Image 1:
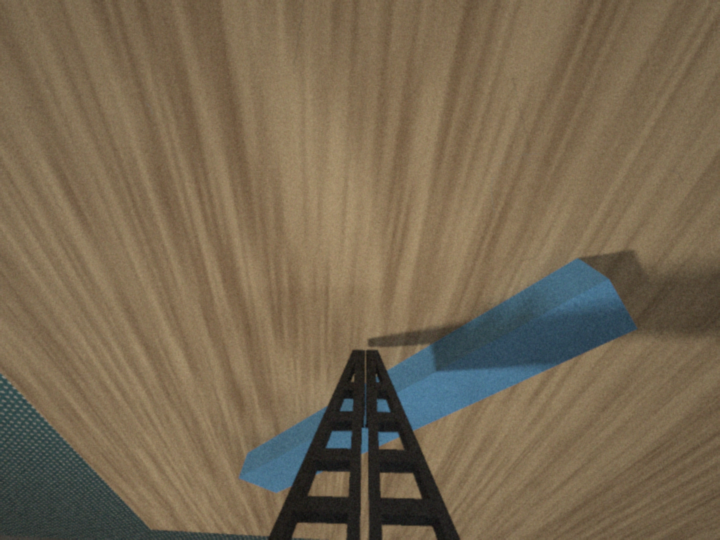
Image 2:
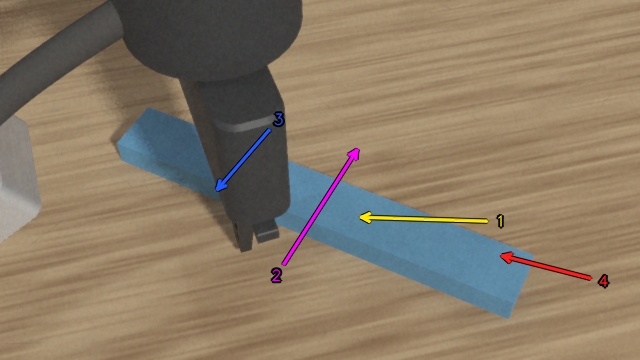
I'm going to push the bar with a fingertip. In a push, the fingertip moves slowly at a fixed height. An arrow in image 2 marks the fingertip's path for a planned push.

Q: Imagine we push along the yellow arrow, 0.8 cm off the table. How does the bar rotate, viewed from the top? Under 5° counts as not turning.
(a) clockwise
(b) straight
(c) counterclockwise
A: a
